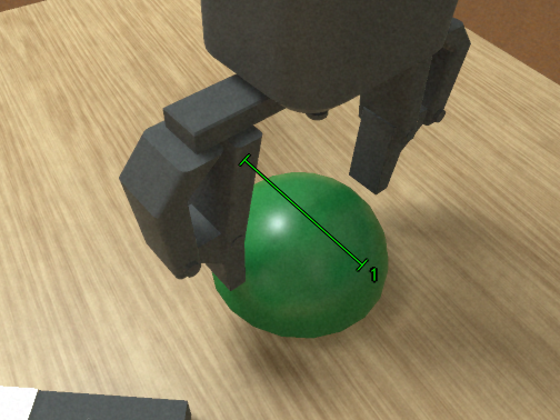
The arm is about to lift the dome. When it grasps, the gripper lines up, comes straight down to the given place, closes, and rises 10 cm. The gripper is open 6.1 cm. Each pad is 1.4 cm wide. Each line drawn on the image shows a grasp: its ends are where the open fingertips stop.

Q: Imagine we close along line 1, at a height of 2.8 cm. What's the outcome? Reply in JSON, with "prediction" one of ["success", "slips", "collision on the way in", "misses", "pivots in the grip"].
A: {"prediction": "slips"}
